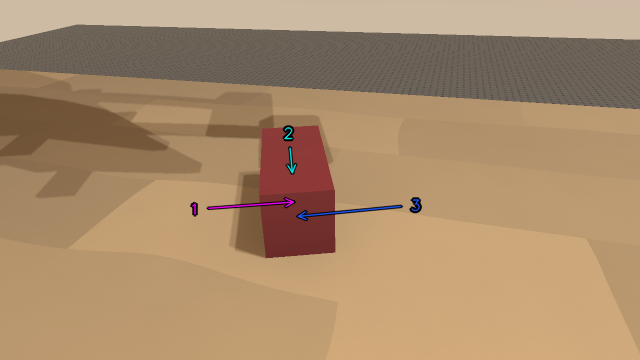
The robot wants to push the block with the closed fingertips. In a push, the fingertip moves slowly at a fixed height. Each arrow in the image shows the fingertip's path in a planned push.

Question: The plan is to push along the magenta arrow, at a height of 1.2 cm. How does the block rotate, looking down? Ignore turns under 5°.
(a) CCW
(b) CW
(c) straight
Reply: a
